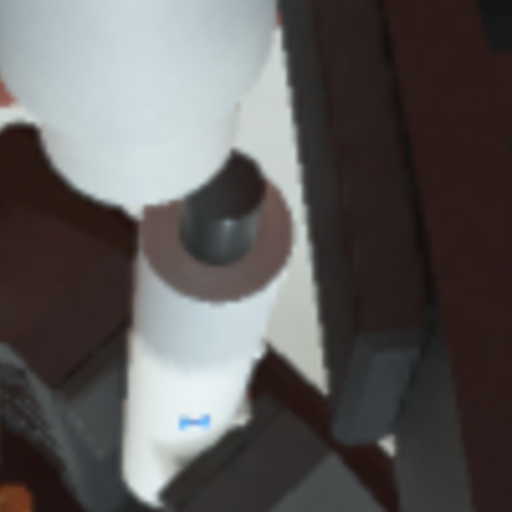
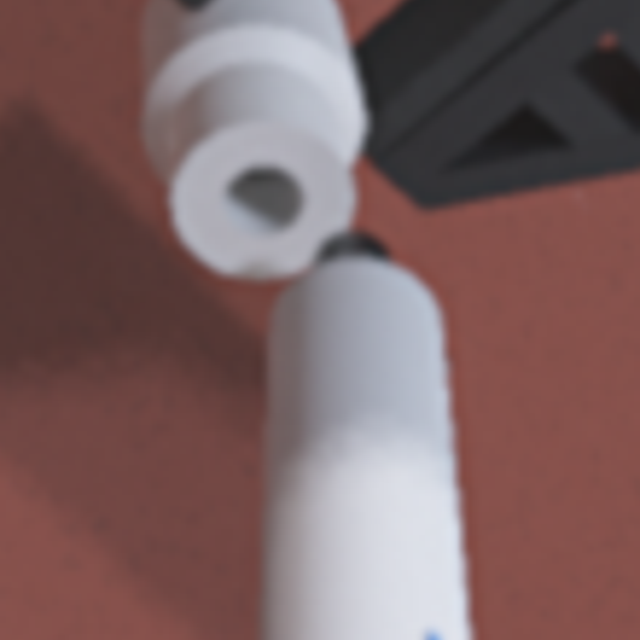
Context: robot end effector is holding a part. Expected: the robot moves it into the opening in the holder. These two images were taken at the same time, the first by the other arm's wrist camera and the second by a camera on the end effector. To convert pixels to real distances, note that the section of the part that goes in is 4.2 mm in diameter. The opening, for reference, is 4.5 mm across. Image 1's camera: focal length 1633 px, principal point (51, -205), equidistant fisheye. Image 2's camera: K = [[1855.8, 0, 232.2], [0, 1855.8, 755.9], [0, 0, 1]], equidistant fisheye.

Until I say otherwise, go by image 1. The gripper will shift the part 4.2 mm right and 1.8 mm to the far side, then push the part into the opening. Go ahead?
Not yet. That move goes the wrong way. Swing the part's tail end 3.5 degrees right and 3.5 degrees to the near side, pivoting on its tip. Shift the part 4.2 mm left and 1.8 mm to the far side. Then slide it straight in.
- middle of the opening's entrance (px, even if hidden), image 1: (139, 115)
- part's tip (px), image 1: (226, 184)
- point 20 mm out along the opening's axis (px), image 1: (151, 269)
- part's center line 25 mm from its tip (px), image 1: (197, 326)
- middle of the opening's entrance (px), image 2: (263, 201)
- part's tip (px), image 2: (352, 262)
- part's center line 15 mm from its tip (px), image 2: (357, 428)
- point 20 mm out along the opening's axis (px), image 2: (292, 412)
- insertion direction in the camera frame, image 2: [-0.05, -0.72, 0.70]
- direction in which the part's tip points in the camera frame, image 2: [0.04, -0.72, 0.69]
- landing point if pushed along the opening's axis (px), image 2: (344, 221)
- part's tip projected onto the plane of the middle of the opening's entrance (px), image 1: (227, 145)
